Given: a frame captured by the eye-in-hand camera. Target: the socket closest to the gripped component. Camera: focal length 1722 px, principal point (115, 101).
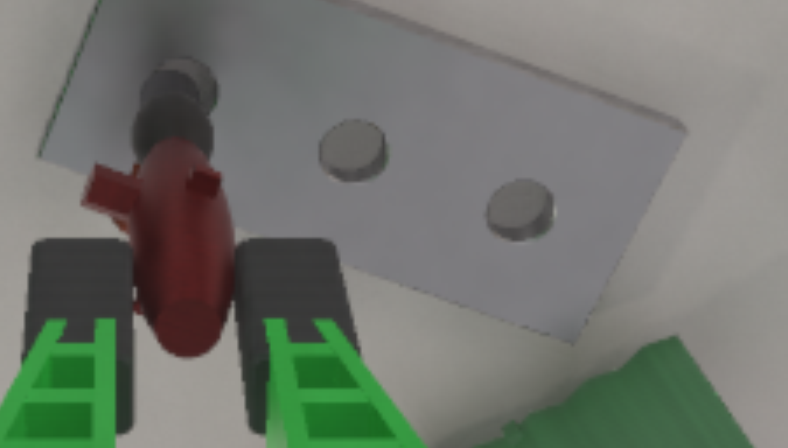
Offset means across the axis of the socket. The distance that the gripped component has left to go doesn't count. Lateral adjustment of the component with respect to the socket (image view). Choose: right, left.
Right

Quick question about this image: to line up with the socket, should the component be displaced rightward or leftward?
It should be displaced rightward.
